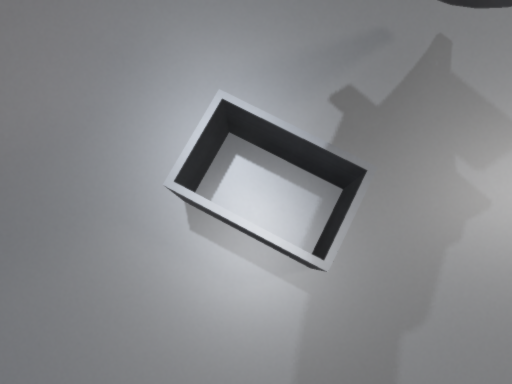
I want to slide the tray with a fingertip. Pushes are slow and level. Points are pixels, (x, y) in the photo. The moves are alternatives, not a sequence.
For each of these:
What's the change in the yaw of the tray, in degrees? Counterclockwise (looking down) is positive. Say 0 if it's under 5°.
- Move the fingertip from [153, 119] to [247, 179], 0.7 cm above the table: 0
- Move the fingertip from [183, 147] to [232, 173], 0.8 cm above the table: 0
